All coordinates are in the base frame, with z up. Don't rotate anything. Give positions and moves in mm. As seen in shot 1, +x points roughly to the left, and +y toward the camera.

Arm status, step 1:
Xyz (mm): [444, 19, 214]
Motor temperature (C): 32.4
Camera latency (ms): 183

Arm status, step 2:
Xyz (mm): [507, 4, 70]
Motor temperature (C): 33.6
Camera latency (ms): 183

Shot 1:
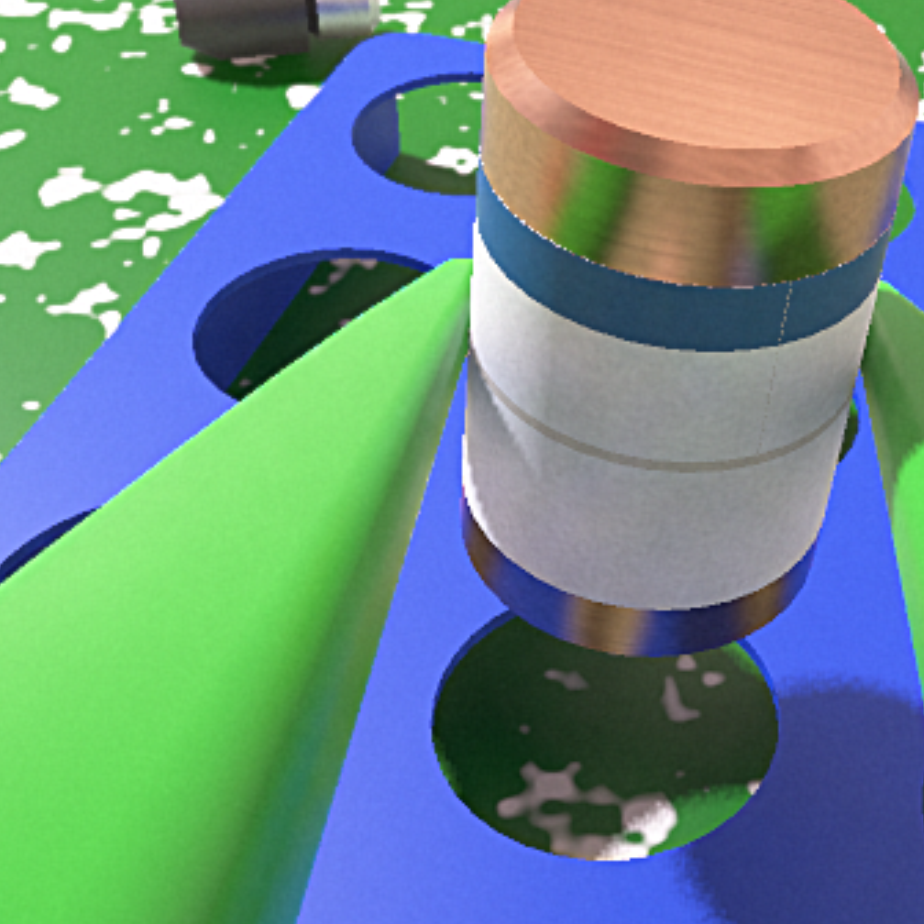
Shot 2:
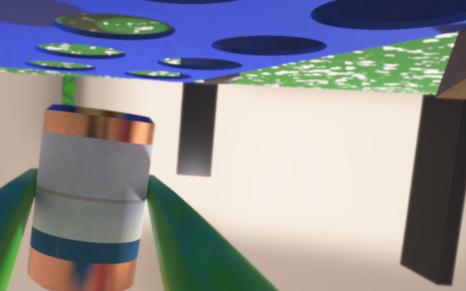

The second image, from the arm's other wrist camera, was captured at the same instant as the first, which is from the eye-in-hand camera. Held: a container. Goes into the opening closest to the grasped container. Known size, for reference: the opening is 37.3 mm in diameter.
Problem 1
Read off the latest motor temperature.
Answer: 33.6 C

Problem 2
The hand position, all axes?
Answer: [507, 4, 70]

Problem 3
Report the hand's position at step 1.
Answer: [444, 19, 214]

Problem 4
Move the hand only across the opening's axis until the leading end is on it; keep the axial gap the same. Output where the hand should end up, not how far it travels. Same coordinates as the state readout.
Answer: [509, 6, 70]
